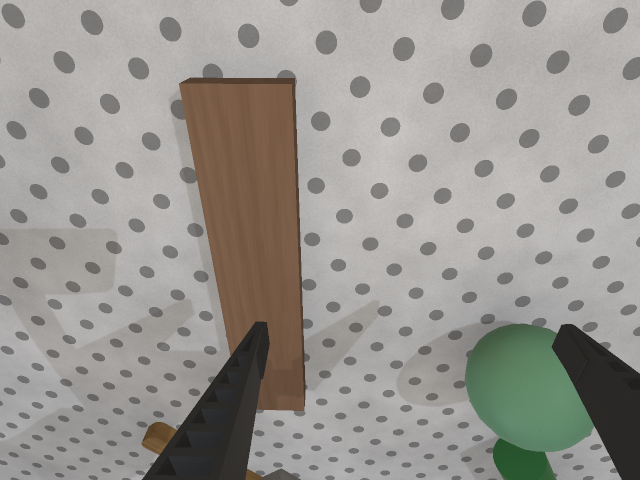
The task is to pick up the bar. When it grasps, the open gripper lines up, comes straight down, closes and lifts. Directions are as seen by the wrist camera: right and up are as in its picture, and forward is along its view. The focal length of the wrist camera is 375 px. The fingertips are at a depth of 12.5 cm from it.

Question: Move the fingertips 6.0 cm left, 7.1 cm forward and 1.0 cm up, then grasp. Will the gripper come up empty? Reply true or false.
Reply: false
